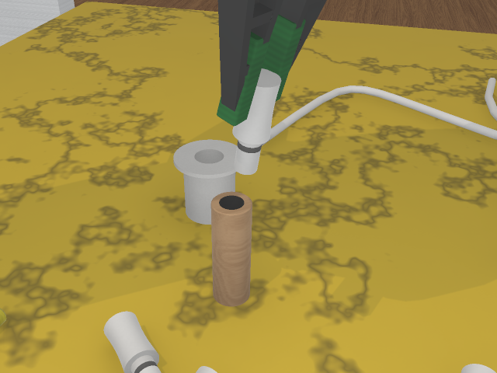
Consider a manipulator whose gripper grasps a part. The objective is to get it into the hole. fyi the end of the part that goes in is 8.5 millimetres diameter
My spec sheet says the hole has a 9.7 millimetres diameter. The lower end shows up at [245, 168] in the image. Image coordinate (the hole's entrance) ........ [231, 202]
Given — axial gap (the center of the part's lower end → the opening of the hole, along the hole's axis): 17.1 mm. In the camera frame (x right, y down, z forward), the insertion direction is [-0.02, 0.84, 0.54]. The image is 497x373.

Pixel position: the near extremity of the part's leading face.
[245, 174]
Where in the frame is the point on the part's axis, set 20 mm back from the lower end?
[253, 120]
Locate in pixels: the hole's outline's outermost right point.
[244, 202]
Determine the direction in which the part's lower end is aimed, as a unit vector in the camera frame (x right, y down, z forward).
[-0.14, 0.78, 0.61]
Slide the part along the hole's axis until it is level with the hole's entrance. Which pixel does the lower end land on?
[244, 206]
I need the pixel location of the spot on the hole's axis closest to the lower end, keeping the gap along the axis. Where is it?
[231, 163]
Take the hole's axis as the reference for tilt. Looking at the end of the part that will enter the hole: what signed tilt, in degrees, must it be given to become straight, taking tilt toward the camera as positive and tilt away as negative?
5°
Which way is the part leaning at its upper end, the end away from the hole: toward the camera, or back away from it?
Toward the camera
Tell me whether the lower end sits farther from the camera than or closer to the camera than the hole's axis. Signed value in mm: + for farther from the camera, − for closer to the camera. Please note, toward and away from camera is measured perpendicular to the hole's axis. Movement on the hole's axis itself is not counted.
-2.9
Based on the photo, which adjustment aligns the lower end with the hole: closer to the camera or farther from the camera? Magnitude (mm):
2.9 mm farther
